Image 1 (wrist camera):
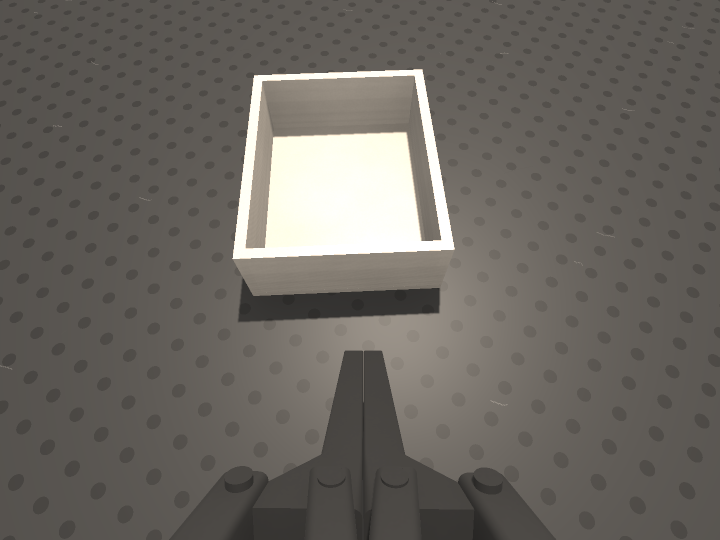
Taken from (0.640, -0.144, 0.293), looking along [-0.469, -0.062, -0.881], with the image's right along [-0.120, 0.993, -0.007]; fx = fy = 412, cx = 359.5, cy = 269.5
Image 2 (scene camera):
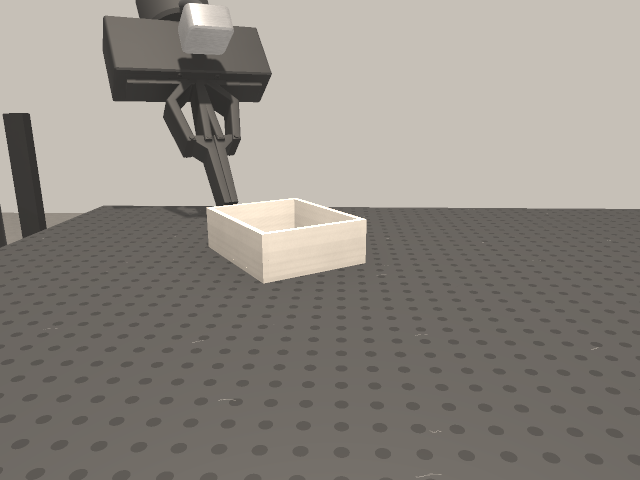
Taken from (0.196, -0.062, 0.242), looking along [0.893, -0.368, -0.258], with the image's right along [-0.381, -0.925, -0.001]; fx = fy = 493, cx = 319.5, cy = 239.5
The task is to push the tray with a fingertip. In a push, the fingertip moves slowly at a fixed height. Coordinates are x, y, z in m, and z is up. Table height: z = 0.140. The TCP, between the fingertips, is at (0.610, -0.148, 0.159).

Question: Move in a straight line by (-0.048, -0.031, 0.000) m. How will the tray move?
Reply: It slides, and turns clockwise by about 10° (seen from above).

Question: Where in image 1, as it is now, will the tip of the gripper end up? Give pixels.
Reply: (296, 248)

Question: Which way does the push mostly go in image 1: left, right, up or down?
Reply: up

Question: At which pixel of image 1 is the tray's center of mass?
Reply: (342, 182)

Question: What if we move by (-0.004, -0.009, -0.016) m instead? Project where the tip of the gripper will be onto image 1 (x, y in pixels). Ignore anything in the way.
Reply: (341, 380)

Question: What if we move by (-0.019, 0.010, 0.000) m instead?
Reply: (398, 332)
